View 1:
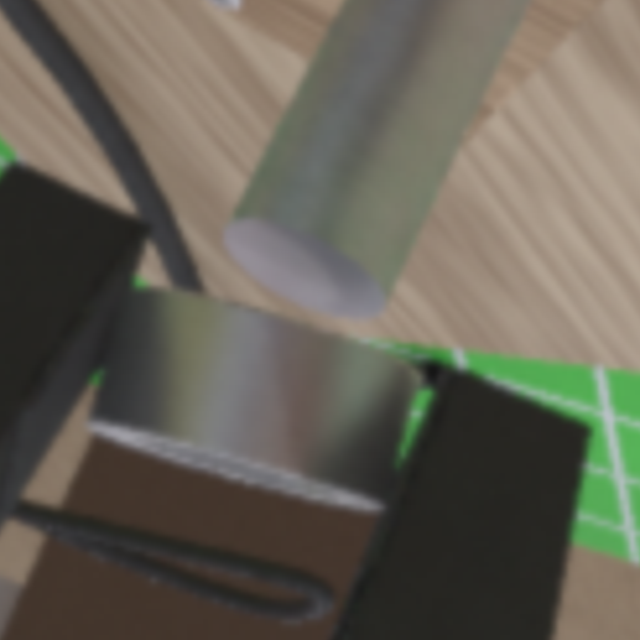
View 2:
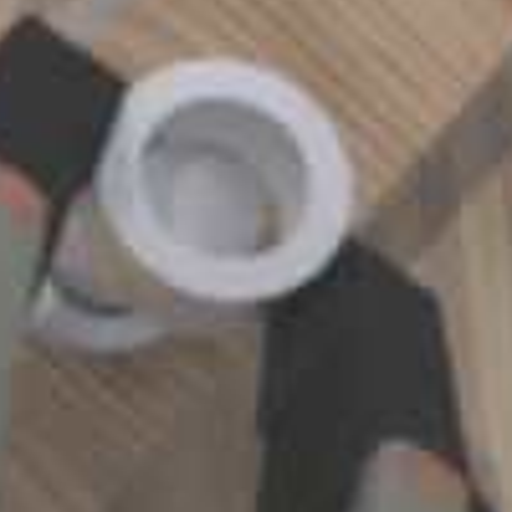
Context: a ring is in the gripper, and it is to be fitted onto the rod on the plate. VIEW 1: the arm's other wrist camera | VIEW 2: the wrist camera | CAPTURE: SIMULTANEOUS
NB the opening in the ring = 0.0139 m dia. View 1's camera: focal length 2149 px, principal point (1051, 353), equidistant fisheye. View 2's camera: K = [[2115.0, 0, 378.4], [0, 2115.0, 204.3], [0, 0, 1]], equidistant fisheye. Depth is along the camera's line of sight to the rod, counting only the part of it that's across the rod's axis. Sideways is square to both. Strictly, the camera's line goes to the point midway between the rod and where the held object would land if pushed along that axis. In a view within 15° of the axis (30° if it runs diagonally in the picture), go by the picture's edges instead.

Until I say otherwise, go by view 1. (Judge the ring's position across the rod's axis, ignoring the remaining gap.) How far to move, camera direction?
1.7 mm away from the camera.
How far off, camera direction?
1.7 mm too close to the camera.
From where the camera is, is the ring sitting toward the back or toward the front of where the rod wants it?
front
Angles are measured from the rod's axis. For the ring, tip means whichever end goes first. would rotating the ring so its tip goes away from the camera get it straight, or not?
yes
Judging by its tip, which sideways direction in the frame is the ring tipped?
Left
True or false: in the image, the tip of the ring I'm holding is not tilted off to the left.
False
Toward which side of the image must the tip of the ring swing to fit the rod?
Right
